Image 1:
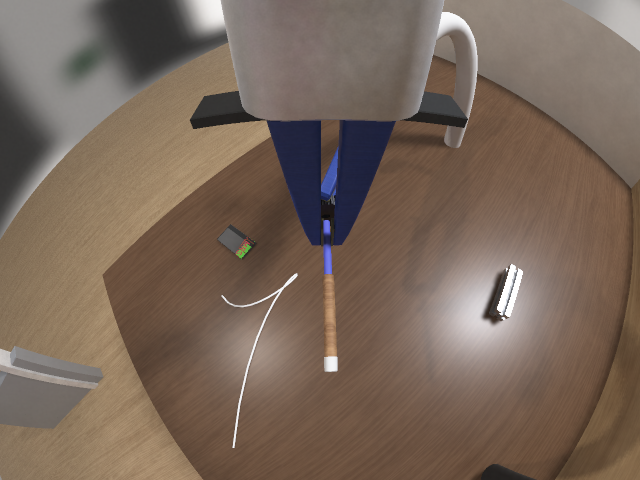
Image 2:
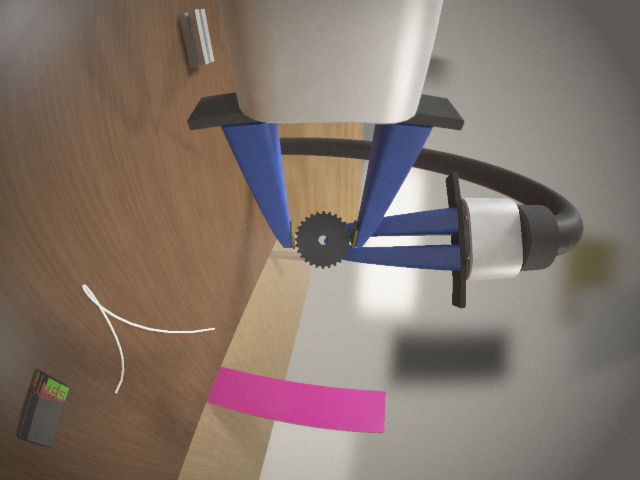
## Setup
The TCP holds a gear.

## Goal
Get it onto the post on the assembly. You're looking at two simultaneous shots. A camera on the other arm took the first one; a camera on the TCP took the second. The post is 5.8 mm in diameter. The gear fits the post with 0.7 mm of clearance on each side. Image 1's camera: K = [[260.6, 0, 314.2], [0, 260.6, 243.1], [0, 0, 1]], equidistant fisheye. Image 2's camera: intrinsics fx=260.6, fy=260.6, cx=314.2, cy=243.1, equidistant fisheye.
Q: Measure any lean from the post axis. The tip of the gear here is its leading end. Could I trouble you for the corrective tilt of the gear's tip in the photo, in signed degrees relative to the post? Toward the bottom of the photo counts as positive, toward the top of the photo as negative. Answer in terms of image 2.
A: +4.0°

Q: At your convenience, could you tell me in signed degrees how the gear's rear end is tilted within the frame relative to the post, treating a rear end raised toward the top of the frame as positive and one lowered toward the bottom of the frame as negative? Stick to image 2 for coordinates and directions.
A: -4.0°

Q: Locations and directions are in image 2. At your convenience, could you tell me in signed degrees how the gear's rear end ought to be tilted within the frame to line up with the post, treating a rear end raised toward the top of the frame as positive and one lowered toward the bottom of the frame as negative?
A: +4.0°

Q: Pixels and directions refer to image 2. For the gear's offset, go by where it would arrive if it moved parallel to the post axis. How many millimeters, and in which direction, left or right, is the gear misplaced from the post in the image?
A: 2.8 mm, left

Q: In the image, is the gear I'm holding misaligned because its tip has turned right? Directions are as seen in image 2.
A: No
